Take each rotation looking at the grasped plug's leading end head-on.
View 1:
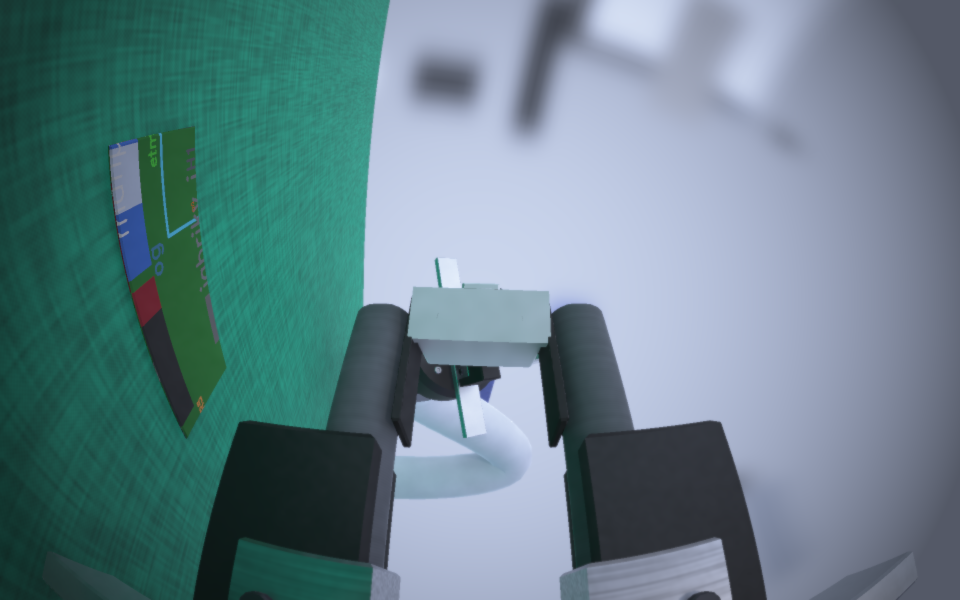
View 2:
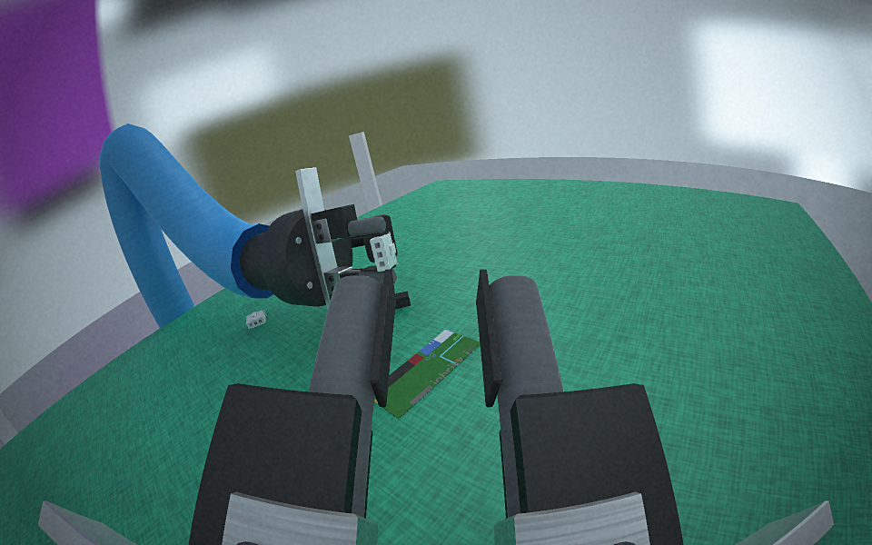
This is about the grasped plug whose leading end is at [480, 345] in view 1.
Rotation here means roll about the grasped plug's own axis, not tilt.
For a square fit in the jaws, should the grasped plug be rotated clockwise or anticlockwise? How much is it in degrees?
2° clockwise
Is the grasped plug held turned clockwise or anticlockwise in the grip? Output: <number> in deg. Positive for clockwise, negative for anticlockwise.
-2
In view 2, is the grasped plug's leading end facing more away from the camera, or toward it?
Toward
